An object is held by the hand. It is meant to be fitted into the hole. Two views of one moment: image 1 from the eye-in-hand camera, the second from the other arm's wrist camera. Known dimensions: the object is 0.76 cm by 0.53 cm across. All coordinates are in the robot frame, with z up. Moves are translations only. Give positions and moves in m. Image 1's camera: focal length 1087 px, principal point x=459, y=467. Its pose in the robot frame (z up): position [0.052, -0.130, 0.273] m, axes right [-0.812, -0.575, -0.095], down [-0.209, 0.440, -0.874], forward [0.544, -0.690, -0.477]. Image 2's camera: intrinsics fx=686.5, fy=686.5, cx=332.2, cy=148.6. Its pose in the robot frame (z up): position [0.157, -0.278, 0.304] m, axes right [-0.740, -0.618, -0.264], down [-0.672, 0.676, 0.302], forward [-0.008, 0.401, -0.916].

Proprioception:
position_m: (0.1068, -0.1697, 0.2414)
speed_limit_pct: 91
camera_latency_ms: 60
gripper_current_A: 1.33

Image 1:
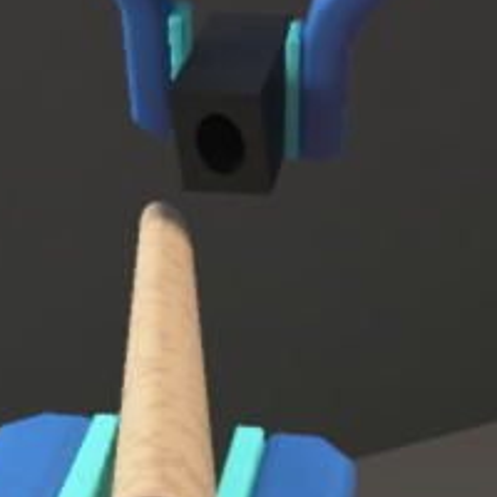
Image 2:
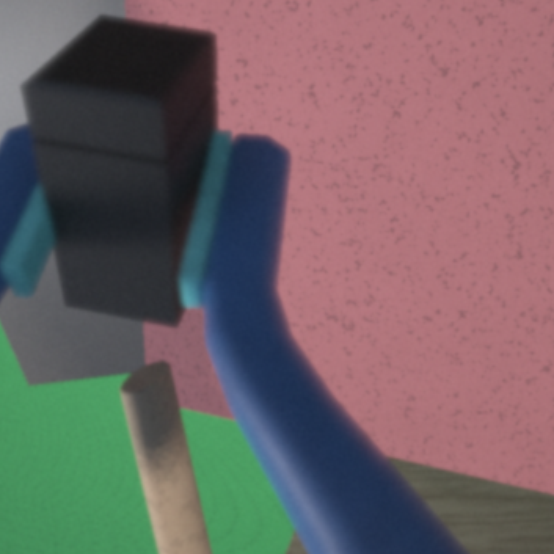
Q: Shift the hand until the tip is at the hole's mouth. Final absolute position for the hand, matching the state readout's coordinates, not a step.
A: (0.1148, -0.1876, 0.2471)

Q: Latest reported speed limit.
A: 91%

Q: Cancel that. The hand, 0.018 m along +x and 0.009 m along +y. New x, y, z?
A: (0.1248, -0.1607, 0.2414)
